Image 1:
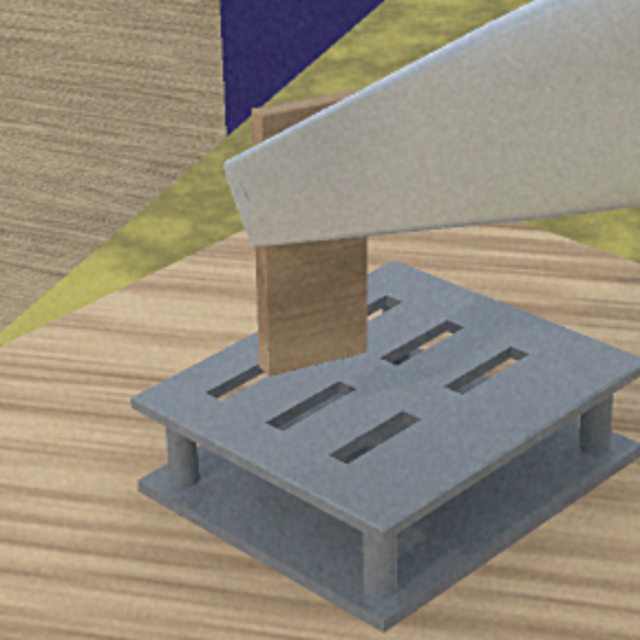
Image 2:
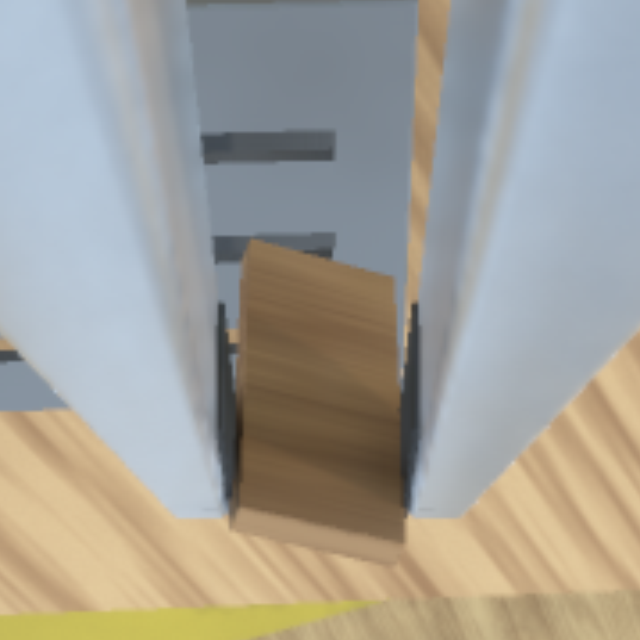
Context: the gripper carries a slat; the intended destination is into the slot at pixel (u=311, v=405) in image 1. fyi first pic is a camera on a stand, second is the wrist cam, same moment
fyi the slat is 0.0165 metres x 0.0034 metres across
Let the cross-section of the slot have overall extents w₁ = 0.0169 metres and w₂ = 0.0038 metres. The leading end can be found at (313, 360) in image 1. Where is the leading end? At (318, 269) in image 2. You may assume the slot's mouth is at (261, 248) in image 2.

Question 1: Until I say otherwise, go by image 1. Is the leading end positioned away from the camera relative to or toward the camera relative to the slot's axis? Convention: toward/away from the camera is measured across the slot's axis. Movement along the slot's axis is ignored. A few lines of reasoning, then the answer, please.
Image 1: leading end at (313, 360), slot at (311, 405)
Image 2: leading end at (318, 269), slot at (261, 248)
Let g be the gap along the axis, d the offset away from image 1's camera, and s the offset to the right in image 1
s ≈ 0.5 mm
In image 1 it looks 6.8 mm out along the axis: 0.85 g + 0.53 d = 6.8
In image 2 it looks 6.1 mm across the axis (right is positive): -0.73 d - 0.68 s = 6.1
Solving: g = 13.5 mm, d = -8.8 mm
Answer: toward

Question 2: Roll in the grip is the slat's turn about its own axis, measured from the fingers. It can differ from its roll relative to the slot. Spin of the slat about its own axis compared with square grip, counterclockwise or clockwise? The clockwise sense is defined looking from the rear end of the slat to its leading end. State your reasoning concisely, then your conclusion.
Across its leading end, its midline runs from (264, 372) to (362, 348)
Square in the fingers, that would run from (274, 379) to (351, 342)
So it's rolled about 18° clockwise
Answer: clockwise

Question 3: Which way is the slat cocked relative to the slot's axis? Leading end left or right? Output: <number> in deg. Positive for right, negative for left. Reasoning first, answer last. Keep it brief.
Leading end at (313, 360)
30 mm back along its center line: (310, 172)
If it were straight, that would be at (308, 177)
The difference has a component of 2.2 px right
At about 7.08 px/mm, that's 2.2 / 7.08 = 0.3 mm
Its rear end leans asin(0.3 / 30) = 1° that way, so its leading end points left
Answer: -1

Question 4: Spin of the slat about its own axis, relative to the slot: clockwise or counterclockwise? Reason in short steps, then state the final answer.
Across its leading end, its midline runs from (264, 372) to (362, 348)
Matched to the slot, that would run from (274, 379) to (351, 342)
So it's rolled about 18° clockwise
Answer: clockwise

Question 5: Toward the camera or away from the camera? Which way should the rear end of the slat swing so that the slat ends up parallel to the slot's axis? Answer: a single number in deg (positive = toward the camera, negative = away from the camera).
4
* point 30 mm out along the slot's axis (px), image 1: (306, 234)
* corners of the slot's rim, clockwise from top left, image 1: (264, 422), (339, 380), (356, 389), (282, 431)
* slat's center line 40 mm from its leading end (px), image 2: (318, 534)
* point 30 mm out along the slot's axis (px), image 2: (270, 415)
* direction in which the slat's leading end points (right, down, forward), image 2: [0.00, -0.76, 0.65]
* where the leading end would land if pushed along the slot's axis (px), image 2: (312, 198)
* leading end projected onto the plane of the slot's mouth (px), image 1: (315, 436)

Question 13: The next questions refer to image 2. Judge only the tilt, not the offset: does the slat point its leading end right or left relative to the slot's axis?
right

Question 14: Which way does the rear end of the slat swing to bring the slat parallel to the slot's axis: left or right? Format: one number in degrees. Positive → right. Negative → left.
3

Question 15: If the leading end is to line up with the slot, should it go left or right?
left

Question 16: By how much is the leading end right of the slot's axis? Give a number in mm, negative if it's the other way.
6.2
